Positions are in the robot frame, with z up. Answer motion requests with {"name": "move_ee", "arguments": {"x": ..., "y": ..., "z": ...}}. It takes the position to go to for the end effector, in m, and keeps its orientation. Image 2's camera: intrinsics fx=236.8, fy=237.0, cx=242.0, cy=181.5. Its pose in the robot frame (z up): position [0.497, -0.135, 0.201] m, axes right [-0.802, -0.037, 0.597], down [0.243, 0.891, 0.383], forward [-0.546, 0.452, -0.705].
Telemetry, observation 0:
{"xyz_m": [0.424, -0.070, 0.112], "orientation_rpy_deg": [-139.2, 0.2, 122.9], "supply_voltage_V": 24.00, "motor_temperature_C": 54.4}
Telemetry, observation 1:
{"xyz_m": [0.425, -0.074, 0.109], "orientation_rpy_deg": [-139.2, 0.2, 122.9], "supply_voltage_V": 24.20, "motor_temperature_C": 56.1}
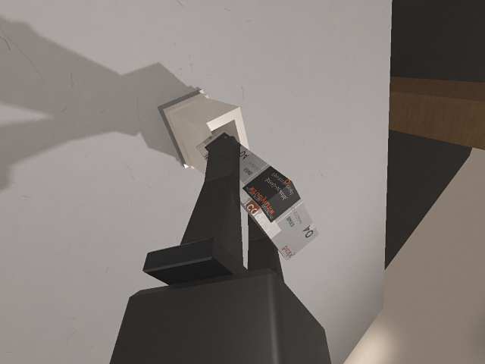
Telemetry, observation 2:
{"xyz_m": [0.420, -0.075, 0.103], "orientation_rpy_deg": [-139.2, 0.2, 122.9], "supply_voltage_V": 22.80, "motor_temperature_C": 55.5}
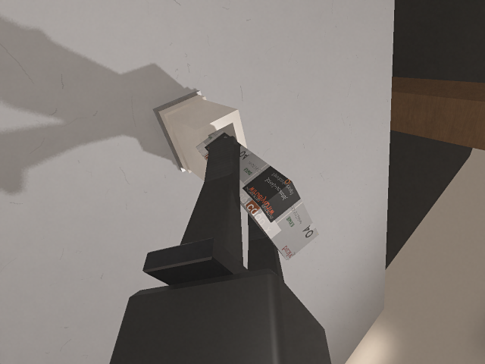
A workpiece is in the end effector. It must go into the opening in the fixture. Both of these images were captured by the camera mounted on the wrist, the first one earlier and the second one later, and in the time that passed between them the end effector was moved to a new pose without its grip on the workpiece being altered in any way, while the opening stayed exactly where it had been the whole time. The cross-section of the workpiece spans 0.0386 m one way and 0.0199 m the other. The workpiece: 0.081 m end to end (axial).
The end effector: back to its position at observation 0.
{"name": "move_ee", "arguments": {"x": 0.424, "y": -0.070, "z": 0.112}}
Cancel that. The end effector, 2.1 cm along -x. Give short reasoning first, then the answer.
Now at [0.420, -0.075, 0.103]
Move by [-0.021, 0.000, 0.000]
x: 0.420 - 0.021 = 0.399
y: -0.075 + 0.000 = -0.075
z: 0.103 + 0.000 = 0.103
So: {"name": "move_ee", "arguments": {"x": 0.399, "y": -0.075, "z": 0.103}}
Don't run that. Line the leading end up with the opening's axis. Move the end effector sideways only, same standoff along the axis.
{"name": "move_ee", "arguments": {"x": 0.413, "y": -0.077, "z": 0.103}}
